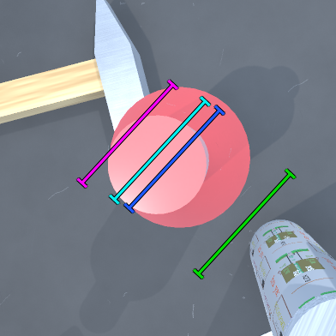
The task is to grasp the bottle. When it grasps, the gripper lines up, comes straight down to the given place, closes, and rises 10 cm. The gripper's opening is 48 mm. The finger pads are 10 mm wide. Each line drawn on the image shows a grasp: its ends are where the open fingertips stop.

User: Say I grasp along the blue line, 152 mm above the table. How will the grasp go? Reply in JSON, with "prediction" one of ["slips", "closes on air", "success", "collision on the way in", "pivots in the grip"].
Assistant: {"prediction": "success"}
